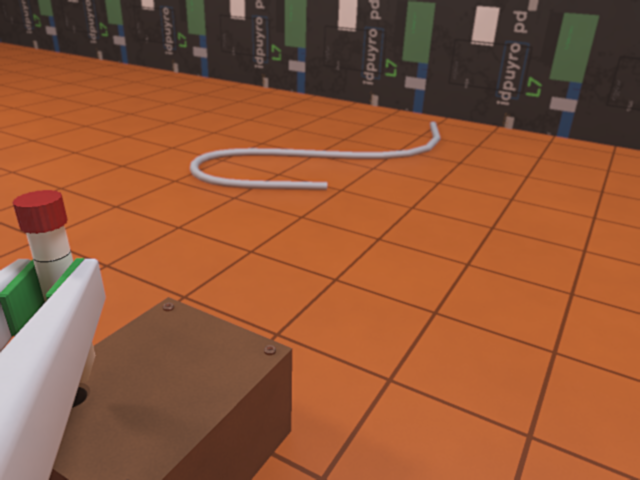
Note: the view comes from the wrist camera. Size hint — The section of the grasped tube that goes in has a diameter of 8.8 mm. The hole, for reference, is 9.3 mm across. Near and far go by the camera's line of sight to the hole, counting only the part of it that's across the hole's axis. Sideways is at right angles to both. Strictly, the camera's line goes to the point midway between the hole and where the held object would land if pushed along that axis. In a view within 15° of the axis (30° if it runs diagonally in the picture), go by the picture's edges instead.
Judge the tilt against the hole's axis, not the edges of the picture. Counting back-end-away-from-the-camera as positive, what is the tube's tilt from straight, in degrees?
2 degrees
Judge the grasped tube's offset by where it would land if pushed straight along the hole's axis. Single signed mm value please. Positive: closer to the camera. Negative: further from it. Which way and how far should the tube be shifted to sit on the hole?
-4
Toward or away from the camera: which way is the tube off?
Toward the camera
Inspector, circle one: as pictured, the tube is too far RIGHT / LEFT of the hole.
Right
